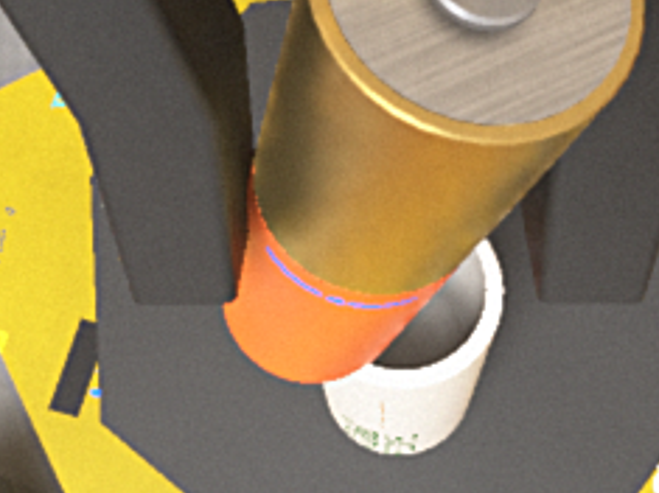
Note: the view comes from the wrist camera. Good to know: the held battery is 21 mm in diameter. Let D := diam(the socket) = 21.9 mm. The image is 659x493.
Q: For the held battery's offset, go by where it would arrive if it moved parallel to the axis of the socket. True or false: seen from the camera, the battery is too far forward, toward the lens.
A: True
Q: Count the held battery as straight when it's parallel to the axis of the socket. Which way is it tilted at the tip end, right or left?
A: left
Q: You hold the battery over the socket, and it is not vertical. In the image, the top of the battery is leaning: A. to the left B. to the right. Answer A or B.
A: B
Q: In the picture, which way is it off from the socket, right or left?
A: left
